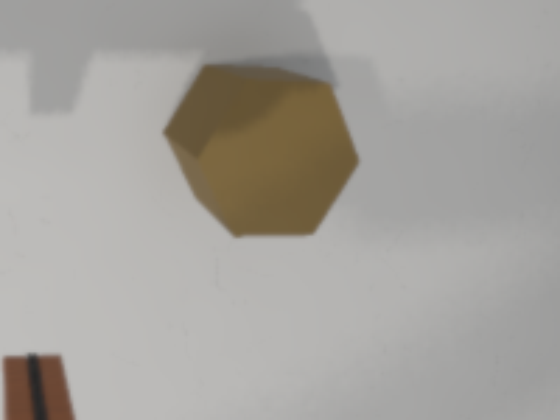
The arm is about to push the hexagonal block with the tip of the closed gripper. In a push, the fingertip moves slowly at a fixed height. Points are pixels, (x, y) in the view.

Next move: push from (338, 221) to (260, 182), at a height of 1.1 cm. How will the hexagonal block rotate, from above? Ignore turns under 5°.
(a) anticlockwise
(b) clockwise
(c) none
b
